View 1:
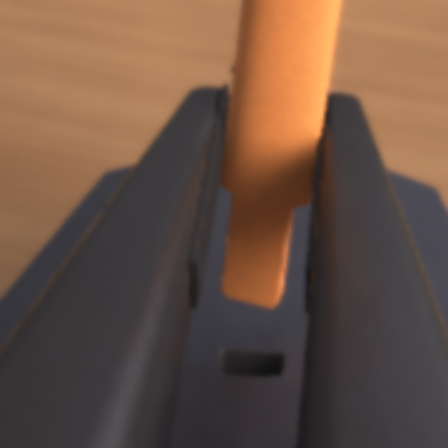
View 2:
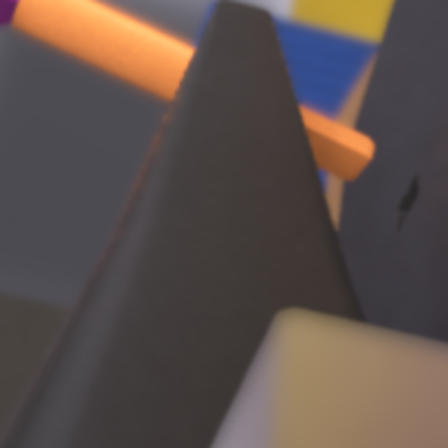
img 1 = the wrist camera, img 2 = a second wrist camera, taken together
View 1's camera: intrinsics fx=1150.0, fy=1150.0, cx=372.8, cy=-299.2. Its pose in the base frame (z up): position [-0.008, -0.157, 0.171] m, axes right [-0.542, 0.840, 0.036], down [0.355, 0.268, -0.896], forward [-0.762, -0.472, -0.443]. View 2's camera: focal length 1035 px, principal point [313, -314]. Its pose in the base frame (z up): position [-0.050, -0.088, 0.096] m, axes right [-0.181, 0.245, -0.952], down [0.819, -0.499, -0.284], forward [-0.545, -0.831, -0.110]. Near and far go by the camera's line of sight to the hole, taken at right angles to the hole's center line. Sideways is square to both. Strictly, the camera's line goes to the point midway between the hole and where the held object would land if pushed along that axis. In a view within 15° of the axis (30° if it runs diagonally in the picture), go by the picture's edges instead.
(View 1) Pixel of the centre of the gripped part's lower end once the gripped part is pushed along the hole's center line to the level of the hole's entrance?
[251, 325]
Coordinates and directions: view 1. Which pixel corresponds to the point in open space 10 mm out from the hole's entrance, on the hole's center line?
[250, 296]
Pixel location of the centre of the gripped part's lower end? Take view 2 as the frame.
[363, 162]
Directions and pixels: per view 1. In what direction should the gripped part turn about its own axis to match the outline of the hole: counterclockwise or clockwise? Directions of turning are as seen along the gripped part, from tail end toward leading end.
counterclockwise
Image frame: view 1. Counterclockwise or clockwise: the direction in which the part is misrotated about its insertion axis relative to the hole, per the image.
clockwise
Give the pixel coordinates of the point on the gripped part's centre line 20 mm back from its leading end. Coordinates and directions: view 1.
[272, 132]
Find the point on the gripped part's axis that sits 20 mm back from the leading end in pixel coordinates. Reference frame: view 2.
[198, 83]
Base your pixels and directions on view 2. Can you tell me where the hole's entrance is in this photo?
[406, 202]
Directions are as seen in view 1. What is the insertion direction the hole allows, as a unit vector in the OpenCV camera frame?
[-0.04, 0.90, 0.44]
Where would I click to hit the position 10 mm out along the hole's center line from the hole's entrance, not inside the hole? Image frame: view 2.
[317, 180]
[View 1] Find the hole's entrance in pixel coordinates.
[251, 362]
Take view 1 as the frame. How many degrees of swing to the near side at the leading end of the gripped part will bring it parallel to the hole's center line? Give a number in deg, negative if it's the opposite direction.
-8
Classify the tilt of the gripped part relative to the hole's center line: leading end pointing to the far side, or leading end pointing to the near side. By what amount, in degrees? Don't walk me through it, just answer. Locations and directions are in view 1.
8° to the near side
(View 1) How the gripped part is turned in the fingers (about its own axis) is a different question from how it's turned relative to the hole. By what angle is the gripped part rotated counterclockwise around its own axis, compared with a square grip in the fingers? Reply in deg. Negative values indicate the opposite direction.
-8
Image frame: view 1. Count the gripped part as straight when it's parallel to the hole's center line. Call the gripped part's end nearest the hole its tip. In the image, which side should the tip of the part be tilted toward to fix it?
Right
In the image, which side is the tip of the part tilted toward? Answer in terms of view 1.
Left
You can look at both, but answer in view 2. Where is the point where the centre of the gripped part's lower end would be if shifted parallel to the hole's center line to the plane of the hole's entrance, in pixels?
[403, 172]
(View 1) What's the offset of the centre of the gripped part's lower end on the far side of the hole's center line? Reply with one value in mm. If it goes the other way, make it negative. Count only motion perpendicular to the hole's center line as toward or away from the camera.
4.1
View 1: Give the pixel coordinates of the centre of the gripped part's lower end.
[250, 295]
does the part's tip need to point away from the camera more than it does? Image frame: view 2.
yes
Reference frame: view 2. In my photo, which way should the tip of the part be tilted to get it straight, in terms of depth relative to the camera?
Away from the camera
